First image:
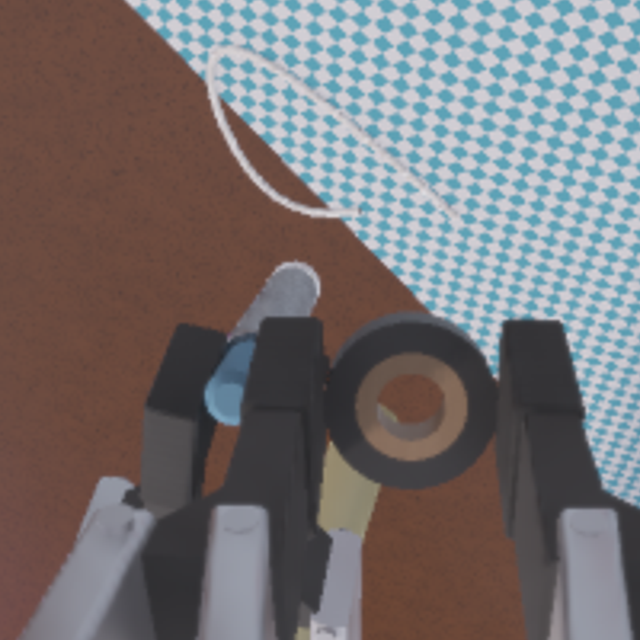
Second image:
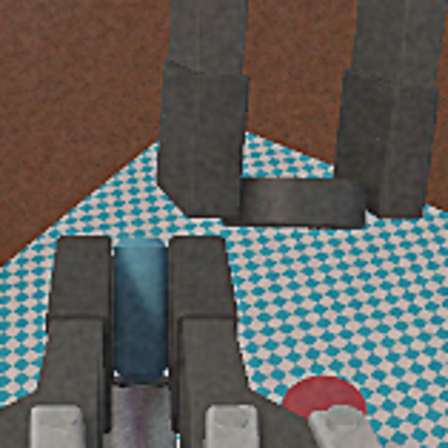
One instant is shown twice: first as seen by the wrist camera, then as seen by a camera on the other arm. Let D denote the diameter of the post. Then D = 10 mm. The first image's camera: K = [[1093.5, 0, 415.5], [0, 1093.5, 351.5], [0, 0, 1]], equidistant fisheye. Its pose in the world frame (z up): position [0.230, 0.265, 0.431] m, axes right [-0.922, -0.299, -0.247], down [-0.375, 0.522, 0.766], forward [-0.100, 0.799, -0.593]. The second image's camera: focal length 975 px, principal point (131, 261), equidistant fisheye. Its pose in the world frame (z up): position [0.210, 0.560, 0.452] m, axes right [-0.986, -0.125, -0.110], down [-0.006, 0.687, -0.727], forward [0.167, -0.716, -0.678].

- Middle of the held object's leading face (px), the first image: (410, 392)
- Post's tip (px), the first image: (231, 400)
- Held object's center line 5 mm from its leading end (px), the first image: (410, 400)
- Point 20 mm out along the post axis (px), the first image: (212, 435)
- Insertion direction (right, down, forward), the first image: [-0.01, -0.23, 0.97]
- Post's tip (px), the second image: (140, 236)
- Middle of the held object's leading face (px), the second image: (293, 228)
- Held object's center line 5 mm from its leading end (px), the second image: (293, 202)
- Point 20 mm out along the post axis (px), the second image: (140, 127)
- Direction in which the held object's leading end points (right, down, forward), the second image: [-0.02, 1.00, 0.03]
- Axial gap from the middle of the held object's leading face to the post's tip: 2 mm
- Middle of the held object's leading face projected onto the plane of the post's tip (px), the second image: (293, 236)
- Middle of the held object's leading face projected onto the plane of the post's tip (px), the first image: (409, 390)
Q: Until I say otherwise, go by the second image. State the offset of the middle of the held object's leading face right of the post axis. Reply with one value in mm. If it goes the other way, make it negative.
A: 29
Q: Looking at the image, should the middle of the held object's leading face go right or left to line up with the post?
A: Left
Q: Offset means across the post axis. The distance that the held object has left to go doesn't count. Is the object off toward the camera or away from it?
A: away
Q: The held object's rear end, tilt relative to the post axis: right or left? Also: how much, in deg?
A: Right, 1 degree
